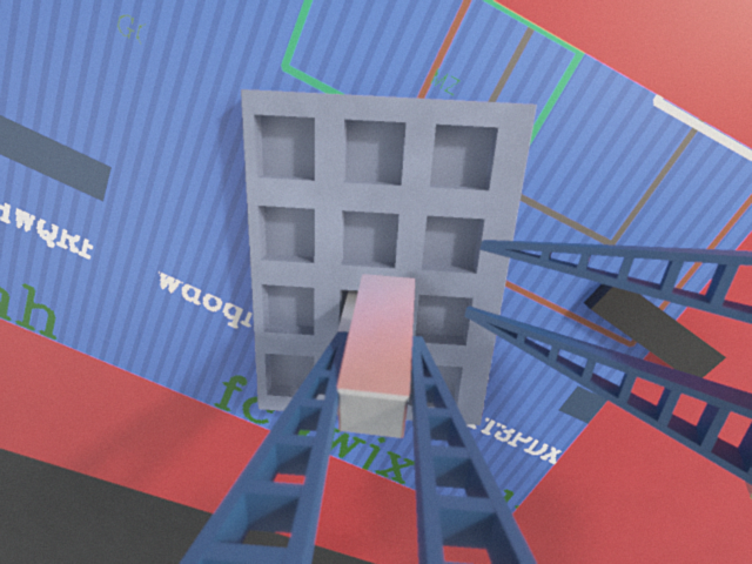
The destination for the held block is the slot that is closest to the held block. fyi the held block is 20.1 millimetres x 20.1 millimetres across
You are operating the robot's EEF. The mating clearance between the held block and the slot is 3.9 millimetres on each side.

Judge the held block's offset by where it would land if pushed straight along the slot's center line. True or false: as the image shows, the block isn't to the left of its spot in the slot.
True

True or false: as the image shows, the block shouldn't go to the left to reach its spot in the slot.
False

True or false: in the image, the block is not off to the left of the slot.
True

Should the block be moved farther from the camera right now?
No

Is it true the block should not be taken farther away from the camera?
Yes

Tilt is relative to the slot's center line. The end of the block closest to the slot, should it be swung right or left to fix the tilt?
It should be swung left.

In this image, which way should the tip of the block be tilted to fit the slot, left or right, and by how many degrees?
Left, 2 degrees

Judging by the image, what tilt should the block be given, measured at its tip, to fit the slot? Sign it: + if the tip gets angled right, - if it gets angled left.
-2°

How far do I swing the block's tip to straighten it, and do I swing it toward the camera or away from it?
17°, away from the camera

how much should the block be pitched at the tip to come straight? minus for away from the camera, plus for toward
-17°
